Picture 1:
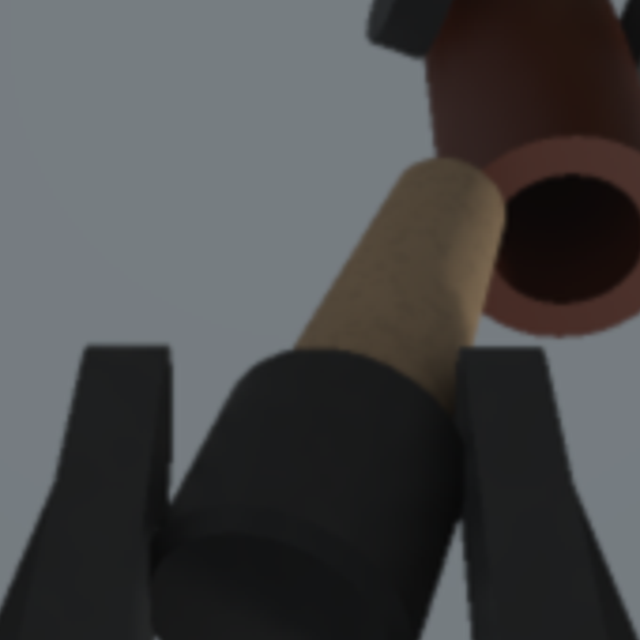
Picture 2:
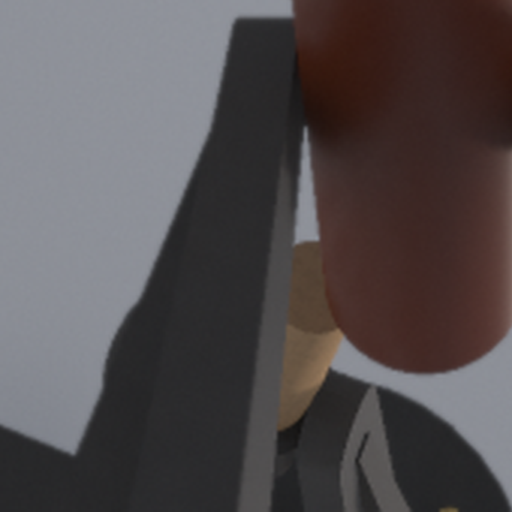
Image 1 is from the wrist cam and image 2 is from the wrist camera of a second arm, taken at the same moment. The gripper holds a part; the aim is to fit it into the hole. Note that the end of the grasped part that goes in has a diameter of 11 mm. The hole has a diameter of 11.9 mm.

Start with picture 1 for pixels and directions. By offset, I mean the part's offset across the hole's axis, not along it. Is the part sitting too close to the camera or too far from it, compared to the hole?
Too close

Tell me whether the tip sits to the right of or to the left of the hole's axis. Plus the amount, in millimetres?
left, 8.3 mm

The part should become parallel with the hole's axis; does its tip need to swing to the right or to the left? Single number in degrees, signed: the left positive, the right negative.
+17

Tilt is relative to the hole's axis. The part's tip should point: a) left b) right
a

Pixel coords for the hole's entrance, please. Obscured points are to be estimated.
(567, 240)

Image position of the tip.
(448, 207)

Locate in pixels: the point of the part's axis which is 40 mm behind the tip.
(281, 598)

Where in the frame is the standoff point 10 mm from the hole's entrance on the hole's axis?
(585, 320)

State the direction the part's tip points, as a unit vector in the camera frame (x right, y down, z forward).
[0.29, -0.44, 0.85]

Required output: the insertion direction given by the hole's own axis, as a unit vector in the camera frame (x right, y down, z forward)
[0.00, -0.46, 0.89]

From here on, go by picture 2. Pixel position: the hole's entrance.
(425, 274)

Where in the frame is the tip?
(315, 286)

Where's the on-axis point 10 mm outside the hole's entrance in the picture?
(425, 324)

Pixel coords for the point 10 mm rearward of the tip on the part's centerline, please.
(294, 323)

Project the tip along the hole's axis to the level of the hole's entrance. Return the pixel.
(314, 278)

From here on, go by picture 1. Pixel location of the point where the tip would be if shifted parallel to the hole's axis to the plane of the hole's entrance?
(446, 197)

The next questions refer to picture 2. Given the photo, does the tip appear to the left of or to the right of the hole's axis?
left

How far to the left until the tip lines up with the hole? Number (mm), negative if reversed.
-10.0
